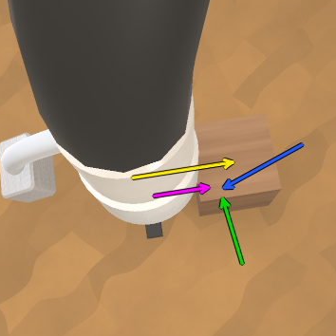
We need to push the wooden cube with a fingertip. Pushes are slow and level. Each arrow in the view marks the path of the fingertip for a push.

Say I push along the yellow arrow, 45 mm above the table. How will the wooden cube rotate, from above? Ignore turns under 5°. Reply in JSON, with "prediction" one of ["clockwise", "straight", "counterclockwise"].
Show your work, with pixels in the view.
The push goes from [133, 177] to [232, 162].
In the view, it goes mostly right.
The center of mass is at [230, 167]. Projected to the push's height, it's at [232, 162].
The push's line passes through the center of mass.
Pushing right, through the center of mass, slides it with almost no turn.
Answer: {"prediction": "straight"}
